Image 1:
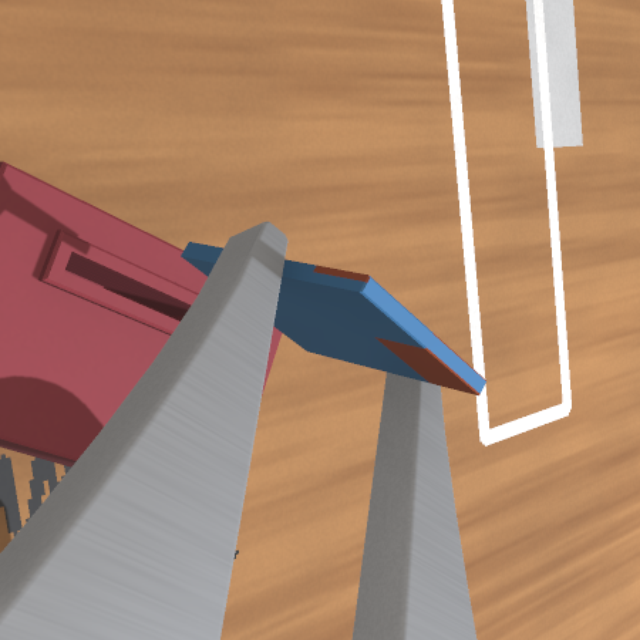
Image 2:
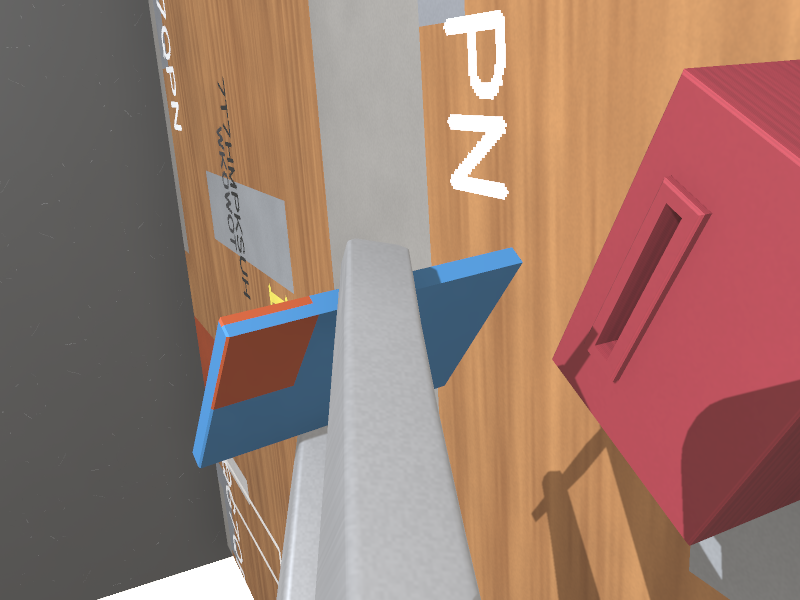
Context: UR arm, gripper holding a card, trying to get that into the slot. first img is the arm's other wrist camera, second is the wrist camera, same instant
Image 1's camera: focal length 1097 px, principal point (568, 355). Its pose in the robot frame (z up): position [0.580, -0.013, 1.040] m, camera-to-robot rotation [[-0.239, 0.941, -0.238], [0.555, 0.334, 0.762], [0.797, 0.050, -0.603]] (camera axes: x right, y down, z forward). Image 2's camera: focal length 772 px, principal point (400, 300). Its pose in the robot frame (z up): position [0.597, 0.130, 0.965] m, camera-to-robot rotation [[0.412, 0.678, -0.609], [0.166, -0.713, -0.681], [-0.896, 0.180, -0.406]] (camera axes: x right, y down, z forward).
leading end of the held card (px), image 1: (250, 299)
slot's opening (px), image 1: (147, 296)
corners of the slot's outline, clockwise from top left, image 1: (71, 251), (220, 318), (214, 336), (64, 271)
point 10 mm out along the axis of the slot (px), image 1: (188, 297)
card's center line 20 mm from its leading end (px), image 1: (356, 323)
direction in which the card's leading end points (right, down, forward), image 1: [-0.79, -0.17, 0.59]
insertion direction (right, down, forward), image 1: [-0.80, -0.05, 0.60]
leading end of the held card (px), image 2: (476, 322)
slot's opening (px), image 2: (634, 288)
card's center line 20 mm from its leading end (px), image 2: (321, 368)
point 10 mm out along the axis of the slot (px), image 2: (570, 302)
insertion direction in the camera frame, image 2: [0.90, -0.18, 0.41]
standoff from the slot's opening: 23.4 mm
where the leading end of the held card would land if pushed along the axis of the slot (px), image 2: (634, 287)
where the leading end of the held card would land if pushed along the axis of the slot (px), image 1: (148, 296)
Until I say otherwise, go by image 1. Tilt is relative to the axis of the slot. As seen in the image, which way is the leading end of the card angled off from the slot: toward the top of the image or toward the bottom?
top
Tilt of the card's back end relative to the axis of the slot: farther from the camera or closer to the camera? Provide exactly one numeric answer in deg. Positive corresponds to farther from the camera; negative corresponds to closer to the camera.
1
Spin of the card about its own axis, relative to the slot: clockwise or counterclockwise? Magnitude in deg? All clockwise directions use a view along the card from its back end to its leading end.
9° clockwise
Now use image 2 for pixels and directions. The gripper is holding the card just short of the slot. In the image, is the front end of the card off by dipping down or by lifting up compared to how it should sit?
up
